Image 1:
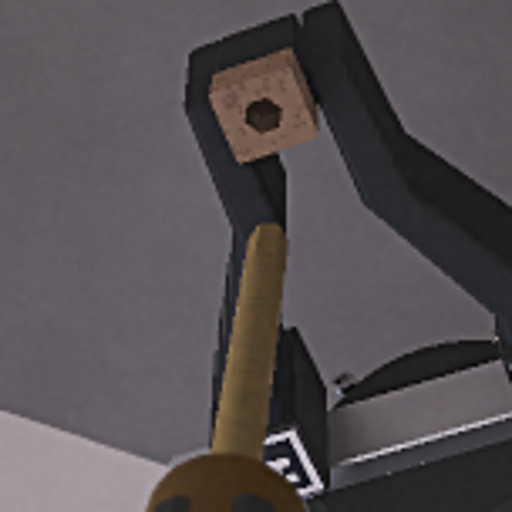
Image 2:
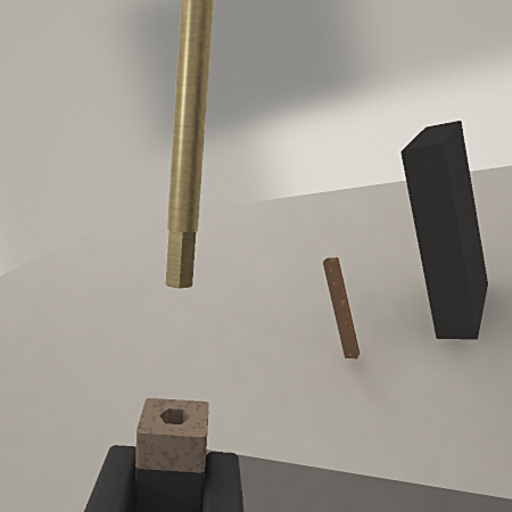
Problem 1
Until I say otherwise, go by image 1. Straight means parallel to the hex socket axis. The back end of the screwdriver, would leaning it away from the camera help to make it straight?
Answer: Yes

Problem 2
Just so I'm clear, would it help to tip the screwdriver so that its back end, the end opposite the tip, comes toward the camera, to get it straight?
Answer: No

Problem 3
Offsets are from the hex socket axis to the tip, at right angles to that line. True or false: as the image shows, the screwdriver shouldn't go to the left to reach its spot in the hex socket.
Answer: False

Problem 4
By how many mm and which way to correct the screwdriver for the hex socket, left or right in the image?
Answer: 2.9 mm left

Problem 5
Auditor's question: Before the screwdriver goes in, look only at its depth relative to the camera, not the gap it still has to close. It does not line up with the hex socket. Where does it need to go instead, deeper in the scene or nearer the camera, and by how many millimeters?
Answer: Nearer the camera, 5.0 mm

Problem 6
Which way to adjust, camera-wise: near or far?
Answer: Near.

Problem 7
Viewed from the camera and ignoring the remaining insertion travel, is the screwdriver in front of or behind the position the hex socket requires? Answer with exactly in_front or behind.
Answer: behind
